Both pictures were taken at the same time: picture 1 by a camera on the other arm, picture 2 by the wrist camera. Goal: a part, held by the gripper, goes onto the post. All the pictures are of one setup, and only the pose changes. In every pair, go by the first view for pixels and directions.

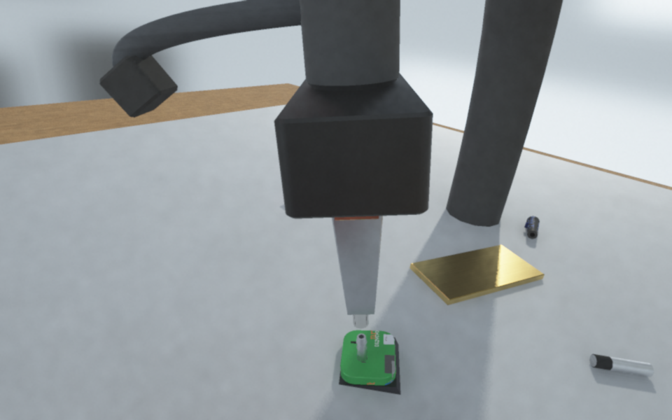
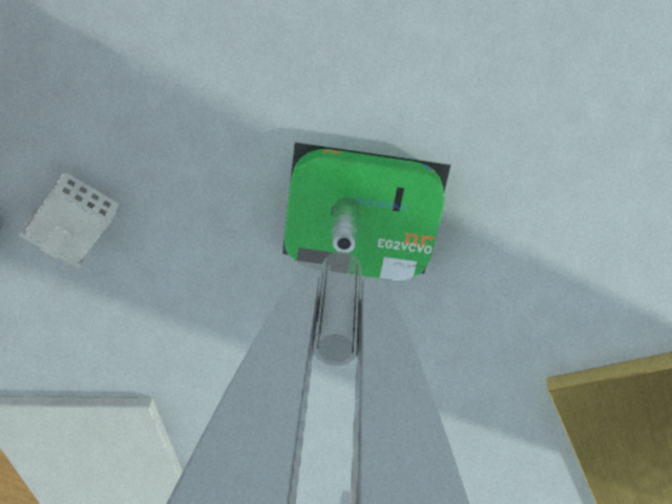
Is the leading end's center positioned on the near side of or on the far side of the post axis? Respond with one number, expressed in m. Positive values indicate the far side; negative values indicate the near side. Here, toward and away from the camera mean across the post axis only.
-0.0001
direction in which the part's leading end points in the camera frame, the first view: [0.06, 0.90, 0.44]

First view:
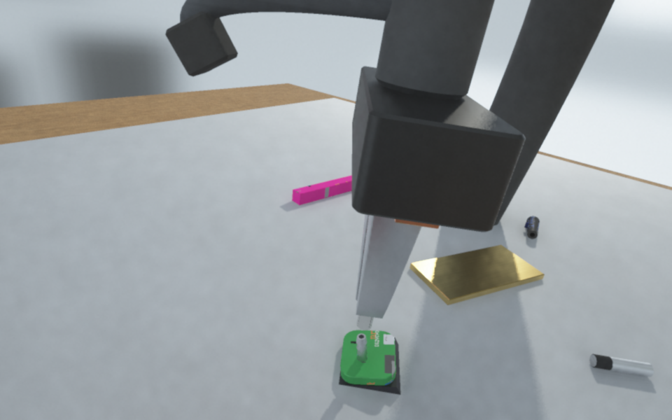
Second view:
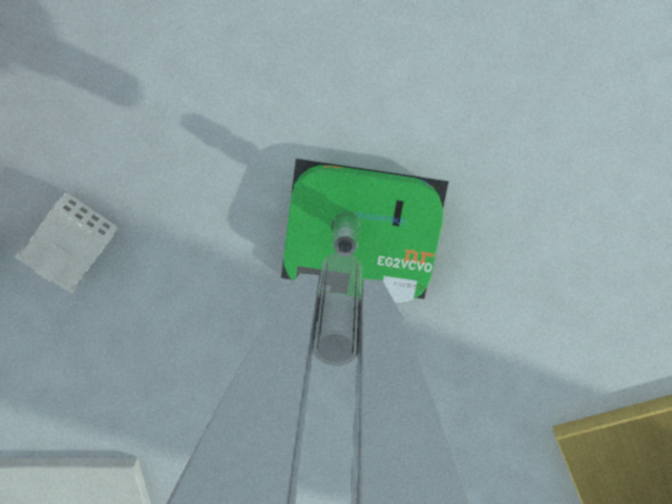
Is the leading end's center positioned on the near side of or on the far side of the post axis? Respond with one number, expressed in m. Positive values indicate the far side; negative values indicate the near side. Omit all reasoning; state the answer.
-0.0004
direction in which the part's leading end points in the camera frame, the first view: [-0.15, 0.89, 0.44]

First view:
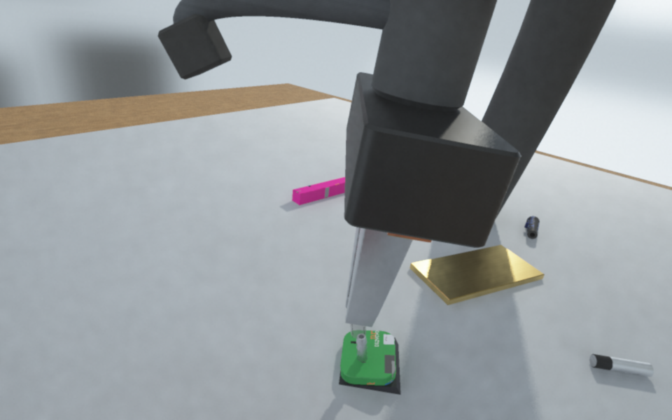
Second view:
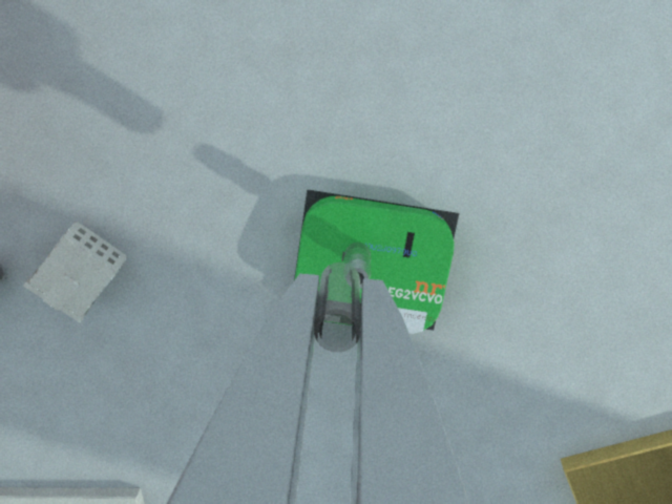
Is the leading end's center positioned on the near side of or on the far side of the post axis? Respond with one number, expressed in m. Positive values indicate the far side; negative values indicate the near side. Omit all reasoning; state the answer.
-0.0047
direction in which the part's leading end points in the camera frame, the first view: [0.08, 0.90, 0.43]

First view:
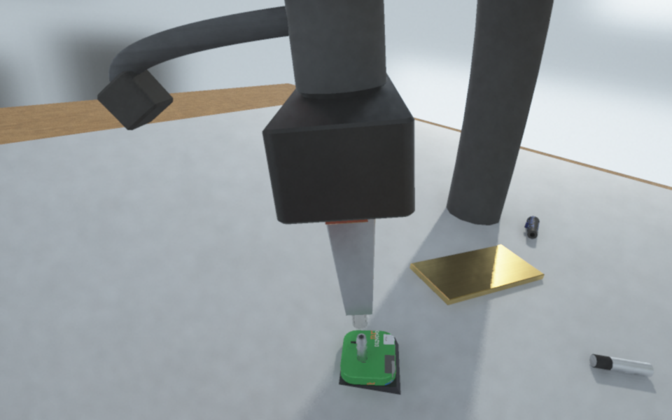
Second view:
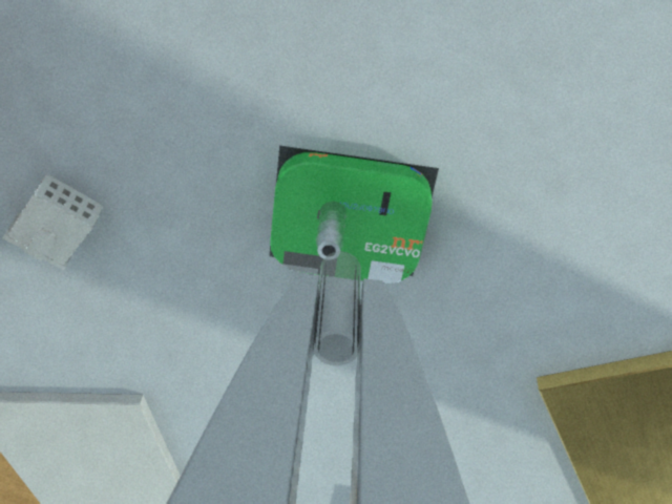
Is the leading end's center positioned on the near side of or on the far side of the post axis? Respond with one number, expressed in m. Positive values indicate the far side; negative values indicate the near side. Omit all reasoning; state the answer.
0.0036
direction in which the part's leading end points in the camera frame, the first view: [0.09, 0.90, 0.42]
